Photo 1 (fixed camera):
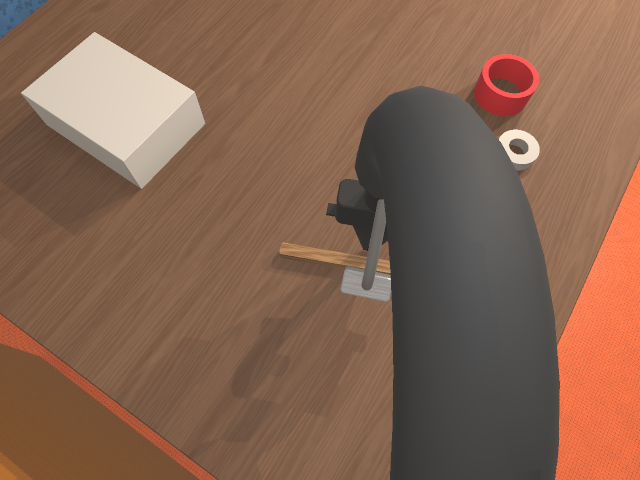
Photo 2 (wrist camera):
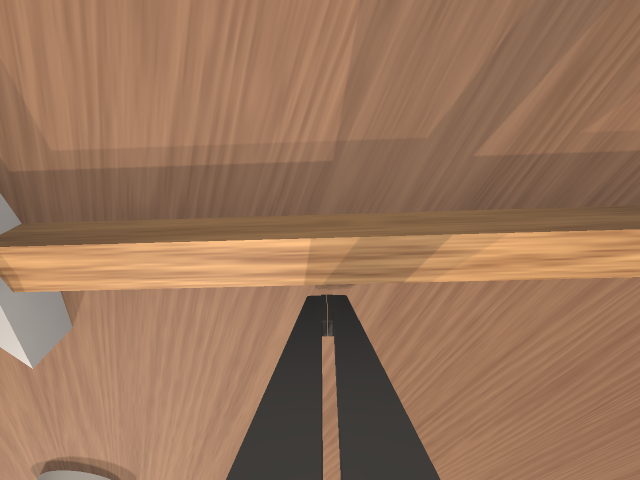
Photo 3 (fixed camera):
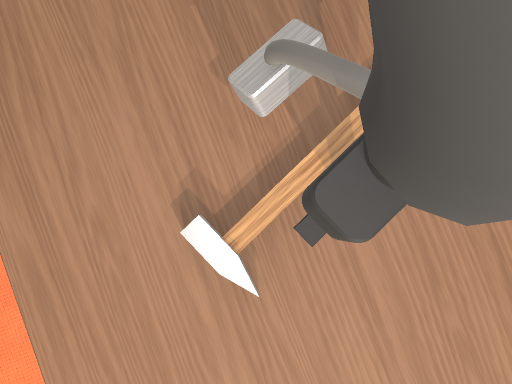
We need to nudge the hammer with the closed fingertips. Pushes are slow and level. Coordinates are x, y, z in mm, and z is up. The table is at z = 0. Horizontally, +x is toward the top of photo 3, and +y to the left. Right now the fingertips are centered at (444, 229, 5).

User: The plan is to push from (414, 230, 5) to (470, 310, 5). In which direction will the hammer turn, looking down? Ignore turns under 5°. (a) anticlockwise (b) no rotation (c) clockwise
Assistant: a
